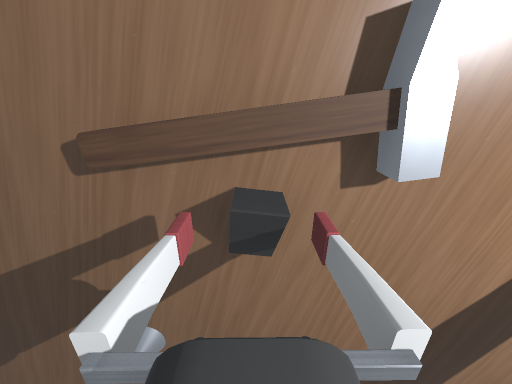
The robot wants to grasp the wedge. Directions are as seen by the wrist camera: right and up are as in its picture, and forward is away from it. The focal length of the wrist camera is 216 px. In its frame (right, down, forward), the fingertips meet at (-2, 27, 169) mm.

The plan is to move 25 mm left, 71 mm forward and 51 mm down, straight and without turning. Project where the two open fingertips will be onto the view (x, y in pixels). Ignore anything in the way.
(189, 262) and (273, 261)

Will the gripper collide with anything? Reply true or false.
true
